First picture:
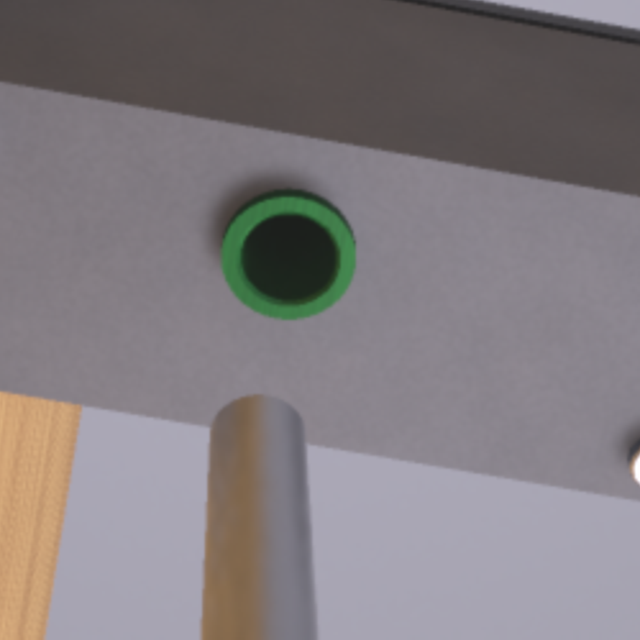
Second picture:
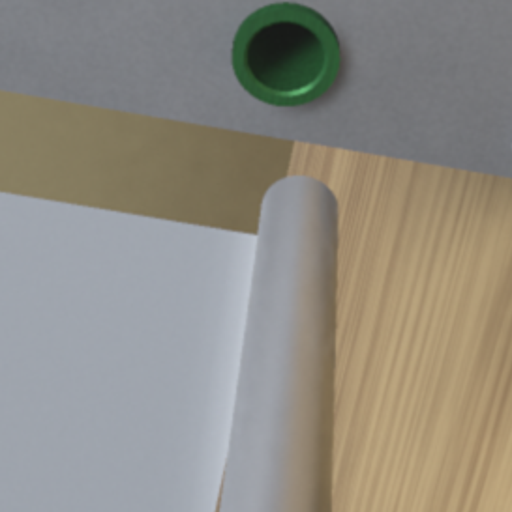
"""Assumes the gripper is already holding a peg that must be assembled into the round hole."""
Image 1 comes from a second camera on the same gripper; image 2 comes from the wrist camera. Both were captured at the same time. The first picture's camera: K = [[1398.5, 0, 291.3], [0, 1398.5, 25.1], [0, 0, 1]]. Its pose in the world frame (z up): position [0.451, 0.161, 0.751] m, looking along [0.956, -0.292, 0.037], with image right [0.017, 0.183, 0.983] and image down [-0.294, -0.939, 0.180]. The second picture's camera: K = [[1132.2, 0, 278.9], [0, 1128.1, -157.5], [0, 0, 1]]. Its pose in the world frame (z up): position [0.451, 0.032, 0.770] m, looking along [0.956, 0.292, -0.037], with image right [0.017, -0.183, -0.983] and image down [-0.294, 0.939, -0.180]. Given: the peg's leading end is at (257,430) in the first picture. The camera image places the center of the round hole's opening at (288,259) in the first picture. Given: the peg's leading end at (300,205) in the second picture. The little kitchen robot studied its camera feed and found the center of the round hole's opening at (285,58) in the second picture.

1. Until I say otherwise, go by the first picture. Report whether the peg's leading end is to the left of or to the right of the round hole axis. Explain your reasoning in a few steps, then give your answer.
Tip at (257,430), round hole at (288,259)
Gap along the axis ≈ 30.0 mm
Pushed straight in, it lands at (270,257)
Its miss has a component of 18.4 px left
Scale that way ≈ 10.07 px/mm
Offset = 18.4 / 10.07 = 1.8 mm
=> left

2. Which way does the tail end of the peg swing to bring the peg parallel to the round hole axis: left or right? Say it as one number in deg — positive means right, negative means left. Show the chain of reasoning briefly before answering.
Tip at (257,430)
20 mm back along its center line: (259,614)
If it were straight, that would be at (245,606)
The difference has a component of 14.8 px right
At about 15.34 px/mm, that's 14.8 / 15.34 = 1.0 mm
Its tail end leans asin(1.0 / 20) = 3° that way, so its tip points left
=> -3

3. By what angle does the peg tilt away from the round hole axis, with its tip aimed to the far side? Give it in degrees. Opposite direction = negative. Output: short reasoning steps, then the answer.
If it were straight, the peg would be seen about 33° from end-on
It's seen about 35° from end-on
Its tail end leans 35 - 33 = 2° to the far side, so its tip points to the near side
=> -2

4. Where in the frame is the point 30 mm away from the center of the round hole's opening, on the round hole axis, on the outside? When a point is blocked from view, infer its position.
(280,432)

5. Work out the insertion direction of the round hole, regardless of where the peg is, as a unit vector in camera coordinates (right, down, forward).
[0.02, -0.29, 0.96]

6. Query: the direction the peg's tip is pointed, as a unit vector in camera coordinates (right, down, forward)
[-0.03, -0.32, 0.95]

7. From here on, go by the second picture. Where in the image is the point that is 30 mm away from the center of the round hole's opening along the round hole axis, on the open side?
(282,203)

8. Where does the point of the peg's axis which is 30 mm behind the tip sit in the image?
(281,440)

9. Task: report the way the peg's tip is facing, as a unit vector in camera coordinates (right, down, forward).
[0.06, -0.26, 0.96]

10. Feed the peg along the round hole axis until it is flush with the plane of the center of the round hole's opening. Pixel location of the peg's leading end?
(300,60)
